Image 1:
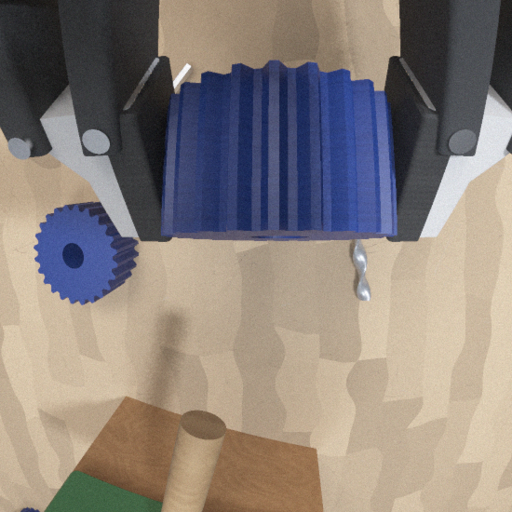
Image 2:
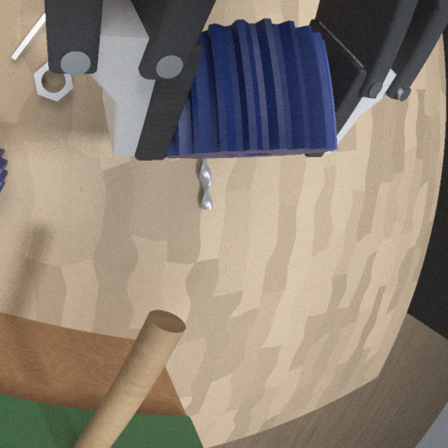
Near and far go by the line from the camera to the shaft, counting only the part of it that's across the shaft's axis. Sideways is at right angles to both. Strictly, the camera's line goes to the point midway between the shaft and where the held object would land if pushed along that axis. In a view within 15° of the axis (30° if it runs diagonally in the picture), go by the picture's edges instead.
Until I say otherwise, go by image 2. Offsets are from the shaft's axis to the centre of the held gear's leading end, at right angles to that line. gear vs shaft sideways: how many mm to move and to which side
3.6 mm, left
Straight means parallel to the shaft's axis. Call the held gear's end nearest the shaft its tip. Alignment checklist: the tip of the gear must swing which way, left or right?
left
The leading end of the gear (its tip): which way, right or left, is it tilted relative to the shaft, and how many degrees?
Right, 19°
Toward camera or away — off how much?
2.5 mm away from the camera.
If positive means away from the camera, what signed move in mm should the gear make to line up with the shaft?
-2.5 mm
